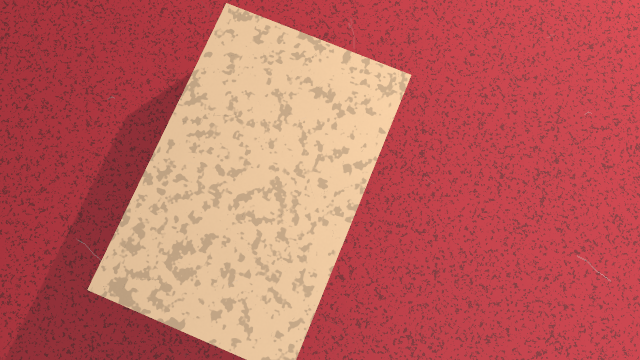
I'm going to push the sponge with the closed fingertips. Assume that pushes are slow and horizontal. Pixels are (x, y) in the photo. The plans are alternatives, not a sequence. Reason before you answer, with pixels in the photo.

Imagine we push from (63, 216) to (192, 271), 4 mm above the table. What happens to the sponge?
Center of mass: (260, 186)
Looking along the push, its line passes 38 mm right of the center of mass.
Pushing on the right turns it counterclockwise.
Answer: It slides, and turns counterclockwise by about 30° (seen from above).

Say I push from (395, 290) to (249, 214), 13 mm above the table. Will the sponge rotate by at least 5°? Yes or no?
Center of mass: (260, 186)
Looking along the push, its line passes 11 mm left of the center of mass.
Pushing on the left turns it clockwise.
Answer: Yes

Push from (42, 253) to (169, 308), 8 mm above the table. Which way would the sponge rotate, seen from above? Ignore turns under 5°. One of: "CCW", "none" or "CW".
Center of mass: (260, 186)
Looking along the push, its line passes 53 mm right of the center of mass.
Pushing on the right turns it counterclockwise.
Answer: CCW
